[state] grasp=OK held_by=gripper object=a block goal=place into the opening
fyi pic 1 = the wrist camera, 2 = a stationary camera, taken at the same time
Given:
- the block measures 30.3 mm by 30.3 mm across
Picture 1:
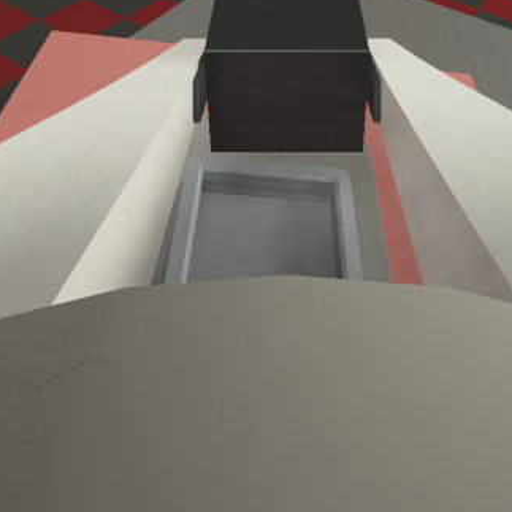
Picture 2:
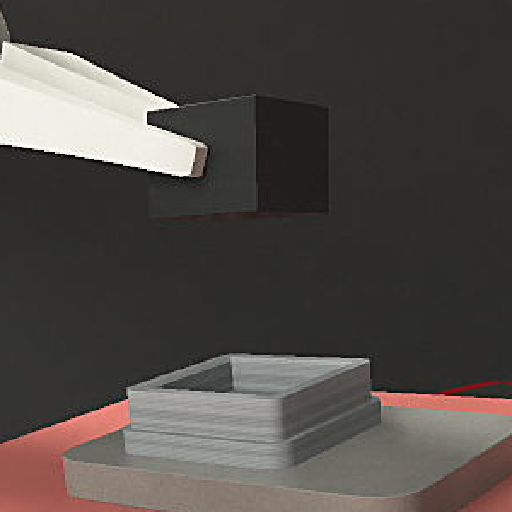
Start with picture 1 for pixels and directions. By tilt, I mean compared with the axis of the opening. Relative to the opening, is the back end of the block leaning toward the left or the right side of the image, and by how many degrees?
Toward the left side, 7 degrees
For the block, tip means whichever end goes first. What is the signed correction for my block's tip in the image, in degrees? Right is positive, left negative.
-7°
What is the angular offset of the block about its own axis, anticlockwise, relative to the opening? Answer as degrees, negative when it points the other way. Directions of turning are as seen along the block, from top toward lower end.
0
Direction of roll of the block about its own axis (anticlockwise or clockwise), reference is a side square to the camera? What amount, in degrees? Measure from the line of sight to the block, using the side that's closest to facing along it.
0°
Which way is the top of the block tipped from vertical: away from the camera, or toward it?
toward
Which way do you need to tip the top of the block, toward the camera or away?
away
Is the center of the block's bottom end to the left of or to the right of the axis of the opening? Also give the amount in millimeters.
0 mm
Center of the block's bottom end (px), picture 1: [286, 102]
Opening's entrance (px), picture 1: [267, 228]
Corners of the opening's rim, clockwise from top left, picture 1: [203, 167], [334, 179], [346, 303], [183, 290]
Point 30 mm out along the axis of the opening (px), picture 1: [282, 133]
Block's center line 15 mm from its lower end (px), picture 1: [286, 46]
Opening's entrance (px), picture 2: [248, 374]
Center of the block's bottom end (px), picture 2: [239, 216]
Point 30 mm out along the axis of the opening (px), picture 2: [239, 251]
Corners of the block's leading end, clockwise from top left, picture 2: [149, 219], [256, 211], [328, 214], [225, 221]
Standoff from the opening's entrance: 38 mm
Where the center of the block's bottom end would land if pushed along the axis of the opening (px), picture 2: [251, 374]
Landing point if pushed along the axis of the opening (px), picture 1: [267, 225]
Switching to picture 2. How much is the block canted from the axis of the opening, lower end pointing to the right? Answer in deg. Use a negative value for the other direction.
-3
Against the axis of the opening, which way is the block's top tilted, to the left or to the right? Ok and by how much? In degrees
Right, 3°
